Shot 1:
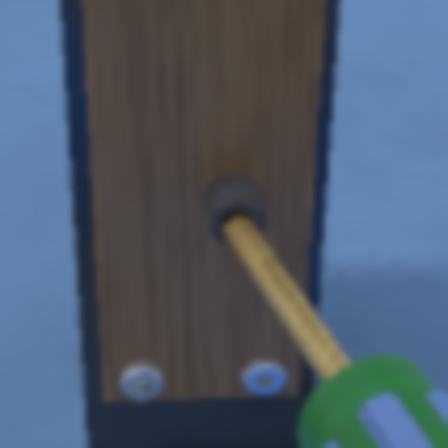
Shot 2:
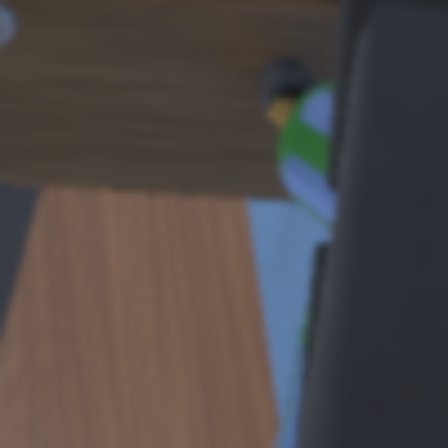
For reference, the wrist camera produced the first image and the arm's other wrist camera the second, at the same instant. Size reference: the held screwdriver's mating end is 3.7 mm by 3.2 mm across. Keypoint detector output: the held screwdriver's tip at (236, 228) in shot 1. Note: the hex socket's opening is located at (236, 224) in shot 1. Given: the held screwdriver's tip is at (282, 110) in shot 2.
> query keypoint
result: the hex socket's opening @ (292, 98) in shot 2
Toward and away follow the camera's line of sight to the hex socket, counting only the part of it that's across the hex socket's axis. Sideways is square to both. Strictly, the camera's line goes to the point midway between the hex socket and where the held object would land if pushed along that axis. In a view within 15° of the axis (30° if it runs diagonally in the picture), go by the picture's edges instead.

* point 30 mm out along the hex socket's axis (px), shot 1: (255, 388)
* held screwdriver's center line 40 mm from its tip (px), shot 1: (368, 418)
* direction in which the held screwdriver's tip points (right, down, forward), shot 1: [-0.44, -0.57, 0.69]
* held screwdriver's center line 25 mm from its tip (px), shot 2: (321, 134)
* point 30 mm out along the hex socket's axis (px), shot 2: (355, 199)
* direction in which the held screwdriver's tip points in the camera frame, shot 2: [-0.20, 0.02, 0.98]
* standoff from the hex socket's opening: 3.7 mm
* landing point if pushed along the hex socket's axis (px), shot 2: (275, 99)
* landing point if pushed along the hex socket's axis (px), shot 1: (234, 210)
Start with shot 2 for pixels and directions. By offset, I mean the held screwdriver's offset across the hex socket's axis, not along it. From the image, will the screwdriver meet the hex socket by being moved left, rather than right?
No
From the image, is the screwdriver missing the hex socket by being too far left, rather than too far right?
Yes
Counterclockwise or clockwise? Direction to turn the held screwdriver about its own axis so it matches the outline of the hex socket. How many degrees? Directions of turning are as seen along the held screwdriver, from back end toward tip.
Unclear from this view: probably between 14 degrees clockwise and 24 degrees counterclockwise. A closer look or another angle would help.
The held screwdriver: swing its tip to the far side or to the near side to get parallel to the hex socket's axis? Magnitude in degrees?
near side, 17 degrees
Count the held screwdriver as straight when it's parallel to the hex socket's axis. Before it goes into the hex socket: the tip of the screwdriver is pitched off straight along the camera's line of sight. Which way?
Away from the lens
